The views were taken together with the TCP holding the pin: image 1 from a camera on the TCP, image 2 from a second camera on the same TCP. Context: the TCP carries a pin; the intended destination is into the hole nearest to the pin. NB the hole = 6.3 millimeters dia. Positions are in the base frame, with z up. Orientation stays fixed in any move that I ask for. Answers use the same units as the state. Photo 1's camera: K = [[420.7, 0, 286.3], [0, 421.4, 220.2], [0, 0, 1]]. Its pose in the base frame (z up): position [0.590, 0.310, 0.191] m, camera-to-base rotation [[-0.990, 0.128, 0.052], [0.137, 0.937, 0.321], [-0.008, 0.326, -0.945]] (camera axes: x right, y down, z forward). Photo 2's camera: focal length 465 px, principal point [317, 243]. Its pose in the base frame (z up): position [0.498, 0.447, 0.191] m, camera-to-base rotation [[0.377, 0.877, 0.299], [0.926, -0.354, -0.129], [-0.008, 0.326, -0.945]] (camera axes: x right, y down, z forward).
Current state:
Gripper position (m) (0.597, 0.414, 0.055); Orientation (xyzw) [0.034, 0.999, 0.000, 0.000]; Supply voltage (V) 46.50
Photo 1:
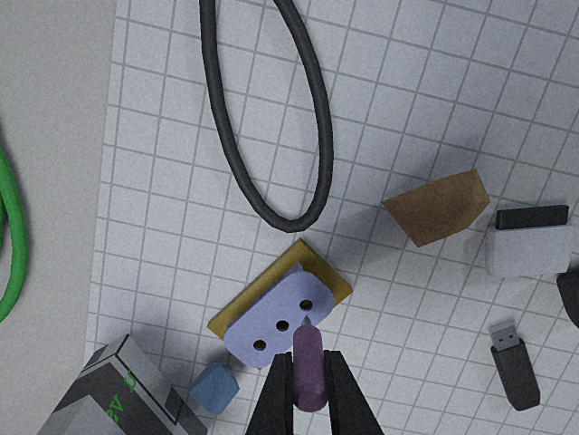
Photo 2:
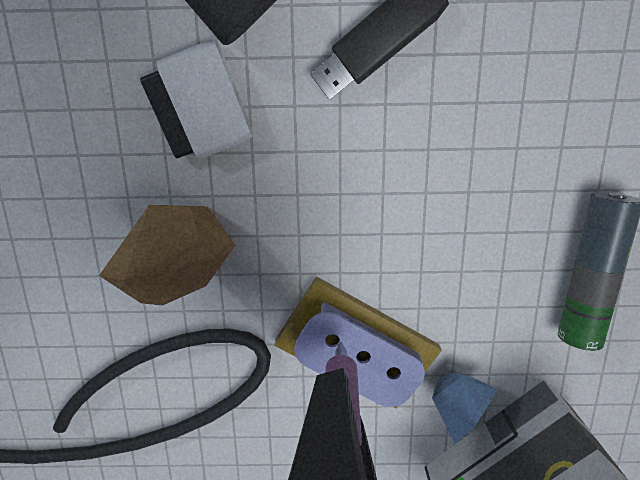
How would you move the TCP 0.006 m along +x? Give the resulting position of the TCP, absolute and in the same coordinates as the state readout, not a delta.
(0.603, 0.414, 0.055)

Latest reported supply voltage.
46.50 V

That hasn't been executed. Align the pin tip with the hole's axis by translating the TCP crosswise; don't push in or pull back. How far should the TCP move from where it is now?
(0.000, -0.004, 0.000)
